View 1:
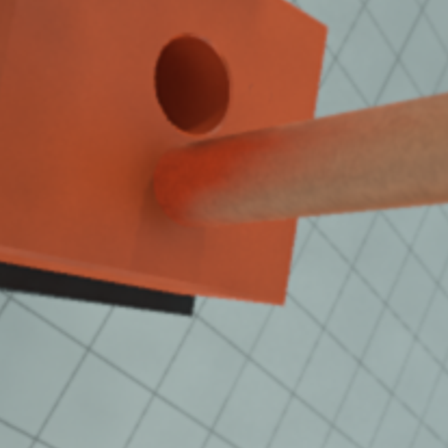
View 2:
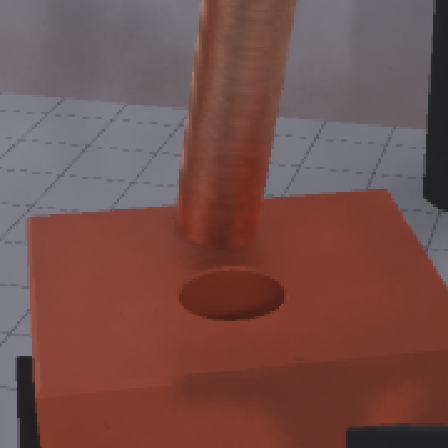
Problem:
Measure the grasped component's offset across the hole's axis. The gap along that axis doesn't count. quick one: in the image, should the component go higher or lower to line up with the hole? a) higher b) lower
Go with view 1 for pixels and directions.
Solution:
a
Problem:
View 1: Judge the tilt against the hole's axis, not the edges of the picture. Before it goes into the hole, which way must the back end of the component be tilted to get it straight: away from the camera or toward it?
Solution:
The back end must be tilted 7° away from the camera.
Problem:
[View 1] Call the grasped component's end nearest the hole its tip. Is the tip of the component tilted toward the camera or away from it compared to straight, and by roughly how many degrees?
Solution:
Away from the camera, 7°
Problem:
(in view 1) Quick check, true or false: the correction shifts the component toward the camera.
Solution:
False
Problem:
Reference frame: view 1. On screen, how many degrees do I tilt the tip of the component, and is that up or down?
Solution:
6°, up
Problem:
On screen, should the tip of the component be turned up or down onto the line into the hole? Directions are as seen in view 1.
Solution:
up
